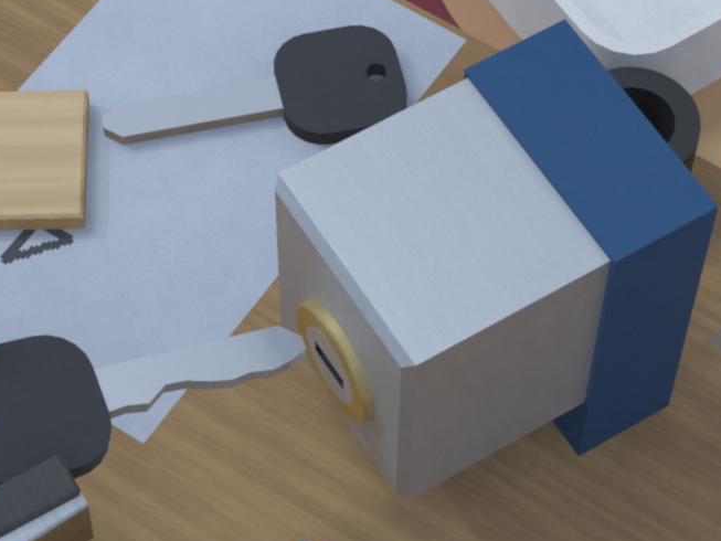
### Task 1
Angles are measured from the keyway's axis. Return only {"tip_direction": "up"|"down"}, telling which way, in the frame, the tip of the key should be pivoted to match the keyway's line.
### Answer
{"tip_direction": "up"}
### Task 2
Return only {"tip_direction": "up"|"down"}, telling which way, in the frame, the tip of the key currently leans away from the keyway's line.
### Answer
{"tip_direction": "down"}
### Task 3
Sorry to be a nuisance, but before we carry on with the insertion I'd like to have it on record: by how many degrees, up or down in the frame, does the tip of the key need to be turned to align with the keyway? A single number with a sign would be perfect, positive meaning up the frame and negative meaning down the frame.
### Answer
+14°
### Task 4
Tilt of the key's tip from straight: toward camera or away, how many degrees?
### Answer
Away, 4°
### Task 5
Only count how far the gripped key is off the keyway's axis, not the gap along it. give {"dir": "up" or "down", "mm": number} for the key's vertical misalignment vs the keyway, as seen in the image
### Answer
{"dir": "up", "mm": 5}
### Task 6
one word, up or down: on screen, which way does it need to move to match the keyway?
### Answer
down
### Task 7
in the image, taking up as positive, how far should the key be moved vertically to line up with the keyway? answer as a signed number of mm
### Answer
-5 mm
